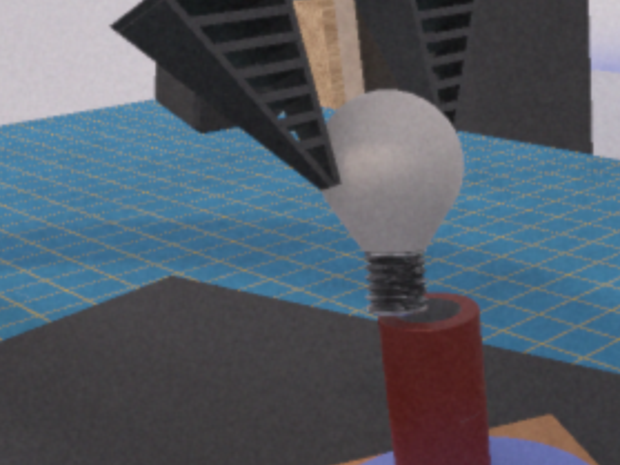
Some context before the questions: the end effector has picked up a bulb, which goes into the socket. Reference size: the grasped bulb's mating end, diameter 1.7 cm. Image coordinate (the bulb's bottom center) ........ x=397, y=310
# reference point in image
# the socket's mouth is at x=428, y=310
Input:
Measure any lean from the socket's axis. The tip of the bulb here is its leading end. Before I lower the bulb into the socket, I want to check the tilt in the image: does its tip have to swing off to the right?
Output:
Yes

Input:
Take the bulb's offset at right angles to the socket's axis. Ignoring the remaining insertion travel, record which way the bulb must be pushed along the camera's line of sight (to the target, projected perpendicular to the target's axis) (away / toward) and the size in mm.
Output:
Away, 6.9 mm

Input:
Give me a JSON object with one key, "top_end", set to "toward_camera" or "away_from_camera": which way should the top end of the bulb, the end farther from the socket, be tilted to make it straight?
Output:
{"top_end": "toward_camera"}

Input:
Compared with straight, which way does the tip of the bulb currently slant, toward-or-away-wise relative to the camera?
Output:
Toward the camera
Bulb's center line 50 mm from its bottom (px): x=388, y=123
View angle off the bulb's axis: 80°
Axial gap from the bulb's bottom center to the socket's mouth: 3.5 mm
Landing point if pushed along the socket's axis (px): x=399, y=322
